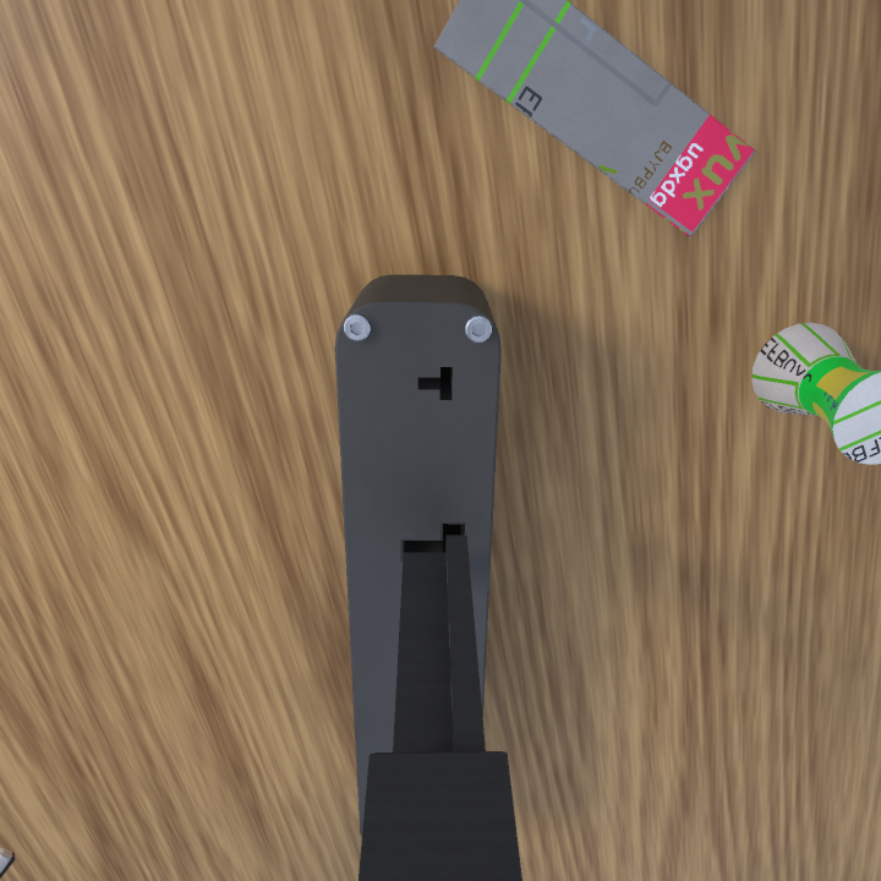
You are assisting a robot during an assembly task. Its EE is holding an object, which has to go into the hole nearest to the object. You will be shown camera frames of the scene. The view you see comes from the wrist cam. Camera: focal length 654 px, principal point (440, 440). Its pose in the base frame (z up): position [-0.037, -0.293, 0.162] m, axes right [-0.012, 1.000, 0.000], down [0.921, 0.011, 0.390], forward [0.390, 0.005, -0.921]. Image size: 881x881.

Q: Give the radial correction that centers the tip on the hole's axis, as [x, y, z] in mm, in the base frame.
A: [3.3, -0.4, 0.0]

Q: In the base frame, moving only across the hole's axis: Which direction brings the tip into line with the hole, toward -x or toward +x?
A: +x

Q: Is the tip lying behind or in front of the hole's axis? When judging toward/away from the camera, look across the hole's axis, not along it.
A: in front

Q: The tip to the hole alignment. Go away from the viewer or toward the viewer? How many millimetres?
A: away, 3 mm

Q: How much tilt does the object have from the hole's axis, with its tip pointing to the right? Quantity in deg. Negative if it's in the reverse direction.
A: -1

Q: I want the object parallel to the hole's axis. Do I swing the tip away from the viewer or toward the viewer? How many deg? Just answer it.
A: away, 5°

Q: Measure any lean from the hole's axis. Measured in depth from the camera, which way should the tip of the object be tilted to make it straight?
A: Away from the camera

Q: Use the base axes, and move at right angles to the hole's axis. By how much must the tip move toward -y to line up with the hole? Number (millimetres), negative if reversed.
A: 0
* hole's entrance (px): (433, 551)
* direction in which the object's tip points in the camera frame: [-0.02, -0.48, 0.88]
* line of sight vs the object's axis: 39°
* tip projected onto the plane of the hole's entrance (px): (435, 540)
